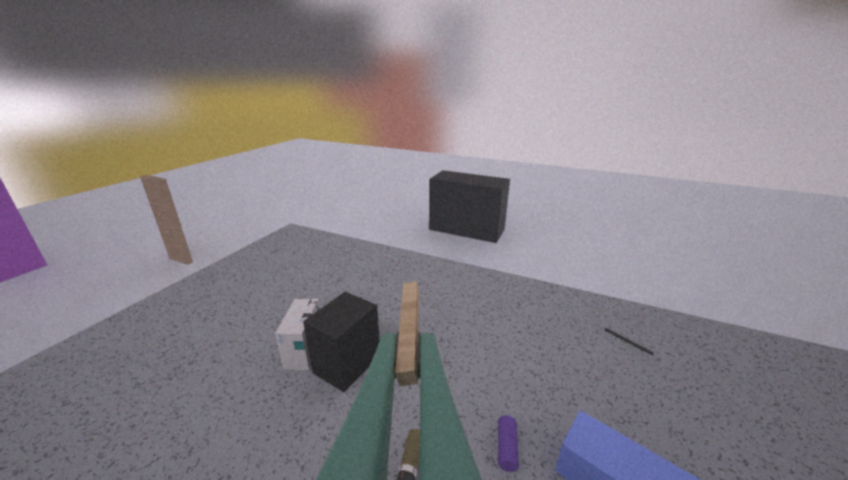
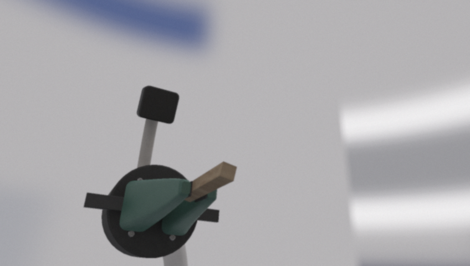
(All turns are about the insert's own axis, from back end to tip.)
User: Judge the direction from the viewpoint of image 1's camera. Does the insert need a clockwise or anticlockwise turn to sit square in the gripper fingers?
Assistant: clockwise
